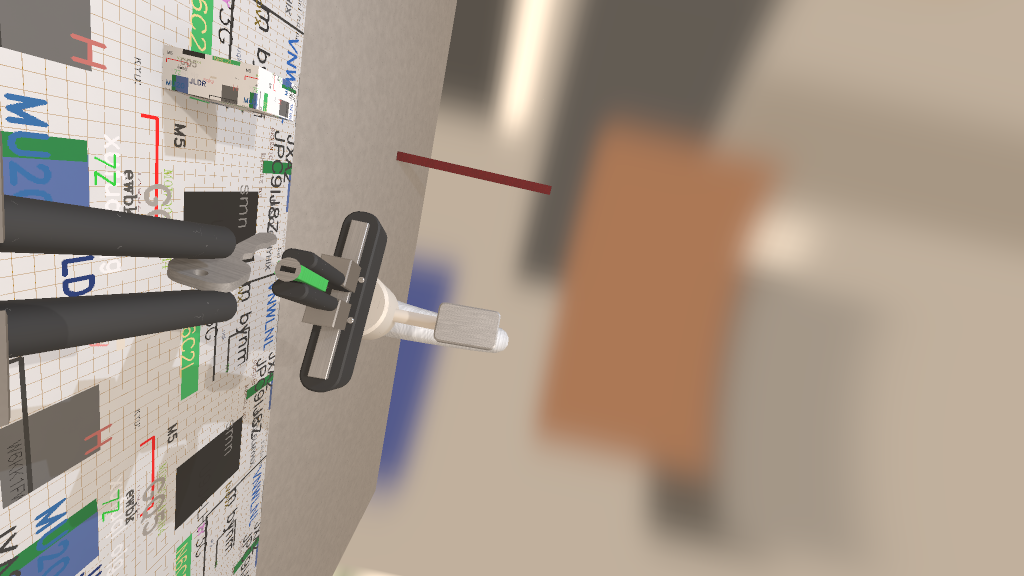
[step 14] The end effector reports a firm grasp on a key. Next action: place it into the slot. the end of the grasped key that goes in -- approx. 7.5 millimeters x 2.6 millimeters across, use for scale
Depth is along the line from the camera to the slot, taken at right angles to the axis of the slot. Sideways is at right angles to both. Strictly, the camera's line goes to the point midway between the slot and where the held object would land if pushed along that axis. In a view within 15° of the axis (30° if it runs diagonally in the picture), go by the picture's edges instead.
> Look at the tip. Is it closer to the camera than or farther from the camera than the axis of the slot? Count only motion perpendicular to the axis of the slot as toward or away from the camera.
Closer
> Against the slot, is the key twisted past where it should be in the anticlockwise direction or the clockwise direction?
clockwise
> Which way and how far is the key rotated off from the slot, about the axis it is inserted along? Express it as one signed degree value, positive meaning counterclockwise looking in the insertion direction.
-10°
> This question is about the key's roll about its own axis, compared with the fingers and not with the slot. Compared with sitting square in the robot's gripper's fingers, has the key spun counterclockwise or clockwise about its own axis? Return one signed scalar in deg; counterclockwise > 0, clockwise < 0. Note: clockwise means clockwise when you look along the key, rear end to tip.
-22
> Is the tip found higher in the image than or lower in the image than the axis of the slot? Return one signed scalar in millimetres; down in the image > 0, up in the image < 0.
-9.9
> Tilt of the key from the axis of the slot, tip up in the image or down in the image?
Up
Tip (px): [271, 236]
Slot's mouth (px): [288, 269]
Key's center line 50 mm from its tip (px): [194, 280]
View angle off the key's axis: 31°
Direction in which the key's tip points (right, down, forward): [-0.08, -0.38, 0.92]
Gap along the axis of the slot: 48.3 mm
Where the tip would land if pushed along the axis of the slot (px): [312, 262]
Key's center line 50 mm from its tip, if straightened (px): [197, 188]
